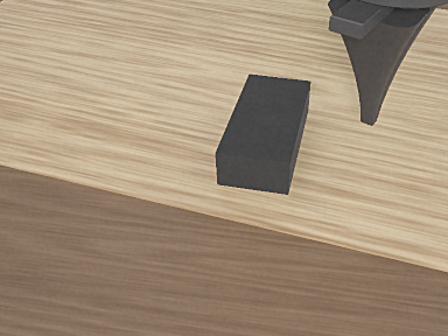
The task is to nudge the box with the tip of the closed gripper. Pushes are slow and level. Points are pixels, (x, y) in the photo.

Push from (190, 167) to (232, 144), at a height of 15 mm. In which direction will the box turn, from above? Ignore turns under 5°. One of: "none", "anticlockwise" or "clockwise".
anticlockwise
